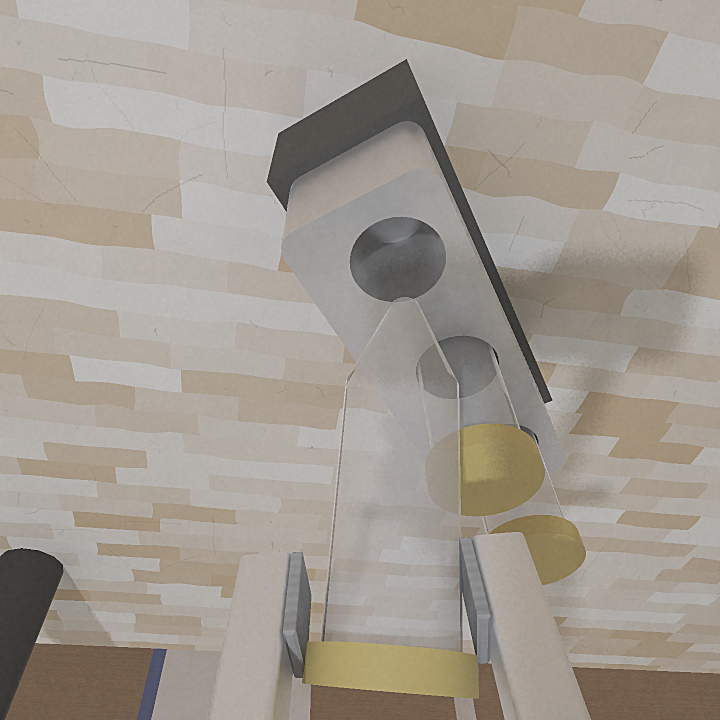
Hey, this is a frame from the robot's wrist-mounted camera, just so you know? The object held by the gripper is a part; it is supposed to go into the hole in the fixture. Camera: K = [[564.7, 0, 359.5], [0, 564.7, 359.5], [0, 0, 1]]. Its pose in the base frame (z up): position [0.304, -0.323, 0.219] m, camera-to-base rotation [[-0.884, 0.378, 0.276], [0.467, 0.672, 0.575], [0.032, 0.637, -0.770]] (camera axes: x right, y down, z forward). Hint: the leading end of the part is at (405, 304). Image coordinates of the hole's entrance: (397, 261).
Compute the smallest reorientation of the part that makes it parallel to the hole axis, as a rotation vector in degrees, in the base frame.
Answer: [16, -15, 0]
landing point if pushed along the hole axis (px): (397, 257)
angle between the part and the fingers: 32°
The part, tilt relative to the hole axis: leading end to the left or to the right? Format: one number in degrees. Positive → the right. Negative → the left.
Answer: +10
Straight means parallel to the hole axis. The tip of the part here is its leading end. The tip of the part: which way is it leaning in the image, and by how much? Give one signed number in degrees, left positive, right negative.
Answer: -10°
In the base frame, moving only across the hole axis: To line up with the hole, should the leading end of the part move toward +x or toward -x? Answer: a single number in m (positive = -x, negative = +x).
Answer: -0.0004
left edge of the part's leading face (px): (392, 305)
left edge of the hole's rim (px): (350, 270)
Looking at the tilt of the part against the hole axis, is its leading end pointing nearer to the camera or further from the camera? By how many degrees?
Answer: 19° nearer
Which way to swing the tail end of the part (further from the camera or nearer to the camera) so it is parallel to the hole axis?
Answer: nearer
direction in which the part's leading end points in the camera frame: [0.07, -0.87, 0.49]
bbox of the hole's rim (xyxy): [349, 217, 446, 301]
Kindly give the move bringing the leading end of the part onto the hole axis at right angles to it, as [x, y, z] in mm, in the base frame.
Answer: [0.4, 1.2, 0.0]
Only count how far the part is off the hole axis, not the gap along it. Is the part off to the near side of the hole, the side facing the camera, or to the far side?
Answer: near
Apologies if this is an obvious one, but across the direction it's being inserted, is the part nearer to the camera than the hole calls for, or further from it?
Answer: nearer
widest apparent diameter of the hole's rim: 97 px
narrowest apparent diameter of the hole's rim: 84 px
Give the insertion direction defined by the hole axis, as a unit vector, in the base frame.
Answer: [0.00, 0.00, -1.00]
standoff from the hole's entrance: 0.0227 m
